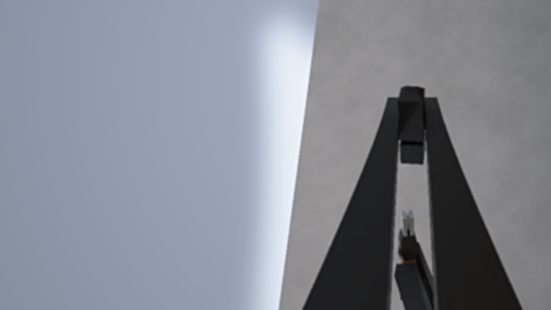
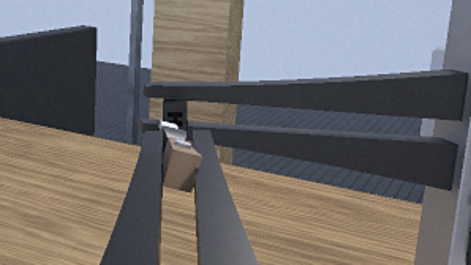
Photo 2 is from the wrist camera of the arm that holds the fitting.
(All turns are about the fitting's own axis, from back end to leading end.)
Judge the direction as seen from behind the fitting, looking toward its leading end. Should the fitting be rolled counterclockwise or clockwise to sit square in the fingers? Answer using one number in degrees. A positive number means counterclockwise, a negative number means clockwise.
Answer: 16
